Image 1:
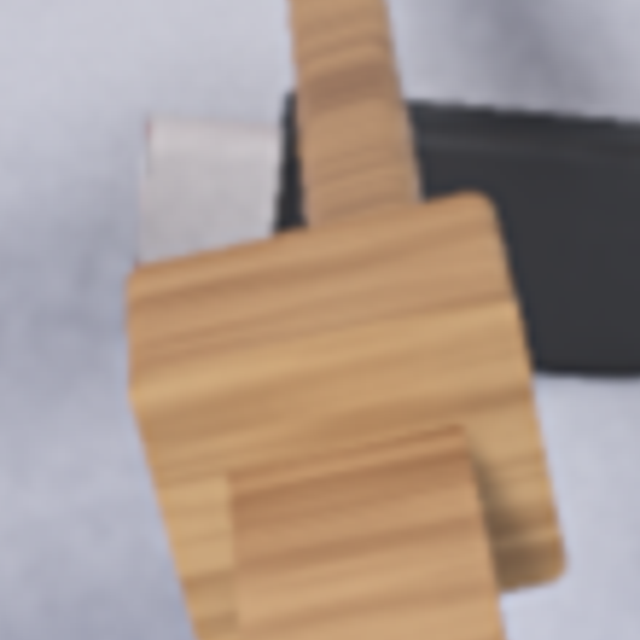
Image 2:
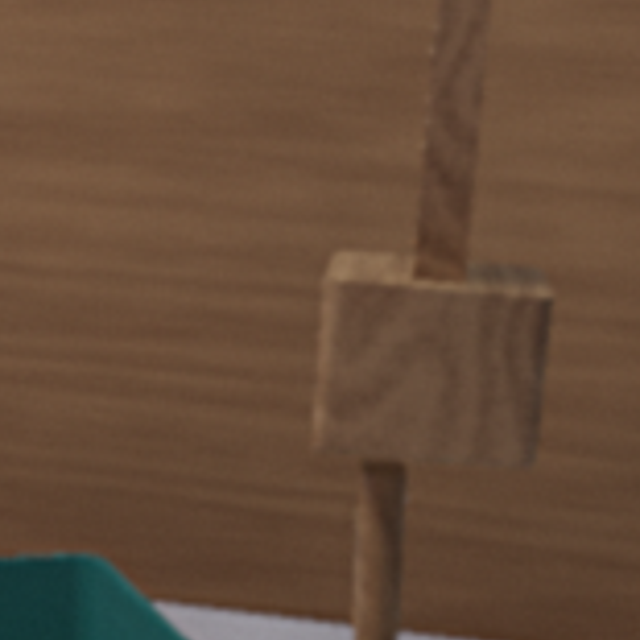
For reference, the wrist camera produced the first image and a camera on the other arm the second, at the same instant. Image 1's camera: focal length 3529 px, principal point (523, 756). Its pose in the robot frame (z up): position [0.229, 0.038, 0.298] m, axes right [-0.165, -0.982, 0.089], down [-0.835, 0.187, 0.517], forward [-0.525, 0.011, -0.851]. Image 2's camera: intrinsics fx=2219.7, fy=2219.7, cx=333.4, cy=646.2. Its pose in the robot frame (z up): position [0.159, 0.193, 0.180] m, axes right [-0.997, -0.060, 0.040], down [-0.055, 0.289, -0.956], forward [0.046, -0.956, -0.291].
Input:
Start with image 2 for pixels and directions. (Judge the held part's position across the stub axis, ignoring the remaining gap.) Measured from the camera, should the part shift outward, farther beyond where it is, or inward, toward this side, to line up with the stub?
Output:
Outward
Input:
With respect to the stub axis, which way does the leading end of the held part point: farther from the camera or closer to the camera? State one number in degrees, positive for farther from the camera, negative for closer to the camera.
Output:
-1
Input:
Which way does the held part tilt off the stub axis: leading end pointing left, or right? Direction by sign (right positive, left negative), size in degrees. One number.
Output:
-2
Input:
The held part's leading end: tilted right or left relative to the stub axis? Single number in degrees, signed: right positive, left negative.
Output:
-2
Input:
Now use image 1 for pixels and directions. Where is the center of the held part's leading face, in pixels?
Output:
(337, 366)
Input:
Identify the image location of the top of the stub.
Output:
(373, 279)
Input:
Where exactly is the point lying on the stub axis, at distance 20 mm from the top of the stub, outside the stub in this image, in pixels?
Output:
(398, 473)
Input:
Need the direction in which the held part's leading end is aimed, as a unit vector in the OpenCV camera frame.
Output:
[-0.11, -0.55, 0.83]
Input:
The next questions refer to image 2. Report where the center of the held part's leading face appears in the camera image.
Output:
(423, 436)
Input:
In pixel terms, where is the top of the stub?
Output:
(383, 468)
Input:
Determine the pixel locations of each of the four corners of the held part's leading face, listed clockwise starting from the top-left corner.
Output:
(323, 405), (525, 422), (536, 470), (311, 451)
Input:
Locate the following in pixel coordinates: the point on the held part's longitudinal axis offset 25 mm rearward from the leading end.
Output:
(458, 53)
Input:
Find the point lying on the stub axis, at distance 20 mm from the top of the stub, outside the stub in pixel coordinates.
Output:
(397, 171)
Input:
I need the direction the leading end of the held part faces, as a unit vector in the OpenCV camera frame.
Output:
[-0.08, 0.96, 0.28]
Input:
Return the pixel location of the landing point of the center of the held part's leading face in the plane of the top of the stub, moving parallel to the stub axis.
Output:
(421, 477)
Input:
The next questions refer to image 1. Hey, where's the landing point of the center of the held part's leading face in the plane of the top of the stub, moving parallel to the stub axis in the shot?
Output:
(334, 340)
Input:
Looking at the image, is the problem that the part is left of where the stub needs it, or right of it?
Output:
It's left of it.
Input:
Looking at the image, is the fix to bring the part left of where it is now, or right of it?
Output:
The fix is to bring it right.
